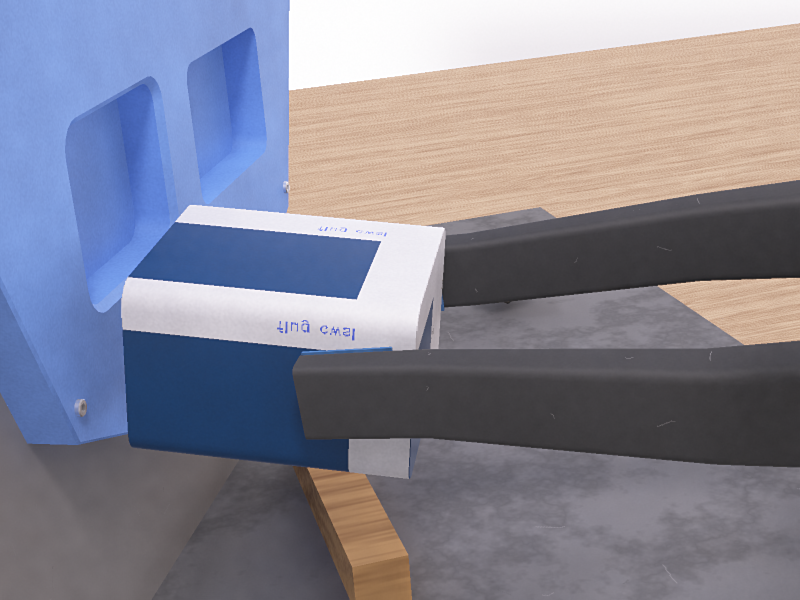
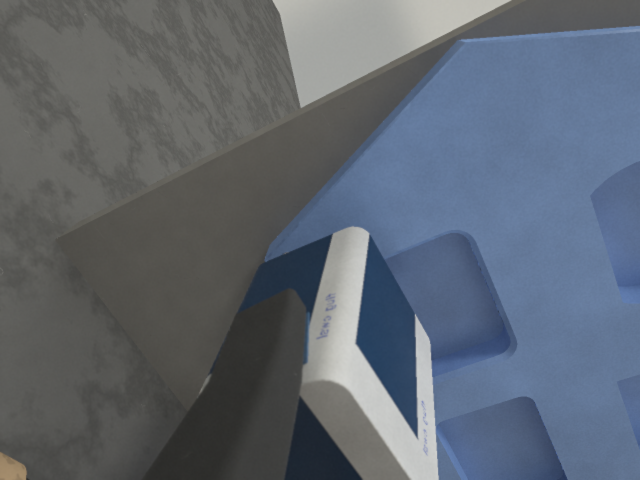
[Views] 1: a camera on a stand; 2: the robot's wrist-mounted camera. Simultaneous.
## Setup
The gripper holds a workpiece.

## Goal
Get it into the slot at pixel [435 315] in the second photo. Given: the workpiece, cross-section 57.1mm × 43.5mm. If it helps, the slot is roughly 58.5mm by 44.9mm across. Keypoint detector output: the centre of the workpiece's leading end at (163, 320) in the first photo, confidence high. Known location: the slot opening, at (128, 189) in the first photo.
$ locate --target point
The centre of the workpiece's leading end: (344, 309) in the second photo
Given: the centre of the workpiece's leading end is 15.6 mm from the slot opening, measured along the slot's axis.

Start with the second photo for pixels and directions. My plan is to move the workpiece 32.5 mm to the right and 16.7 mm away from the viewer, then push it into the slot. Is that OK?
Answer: No. Tilt the workpiece's back end 6 degrees to the right and 5 degrees toward the viewer, pivoting on its leading end. Then make that move, and guide it straight in.
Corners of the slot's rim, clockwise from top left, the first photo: (65, 132), (156, 79), (179, 235), (96, 312)
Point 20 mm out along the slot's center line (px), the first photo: (201, 188)
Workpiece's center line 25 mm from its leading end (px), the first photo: (263, 330)
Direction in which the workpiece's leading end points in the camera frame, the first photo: [-0.99, -0.10, 0.11]
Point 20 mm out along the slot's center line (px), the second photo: (443, 347)
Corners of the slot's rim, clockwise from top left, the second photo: (349, 276), (464, 229), (516, 352), (410, 388)
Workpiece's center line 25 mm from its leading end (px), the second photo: (335, 359)
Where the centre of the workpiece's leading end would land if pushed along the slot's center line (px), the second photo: (345, 287)
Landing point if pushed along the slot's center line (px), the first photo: (103, 320)
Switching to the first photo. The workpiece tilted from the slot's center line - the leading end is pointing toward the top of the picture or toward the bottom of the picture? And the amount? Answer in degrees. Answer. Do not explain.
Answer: 6 degrees up
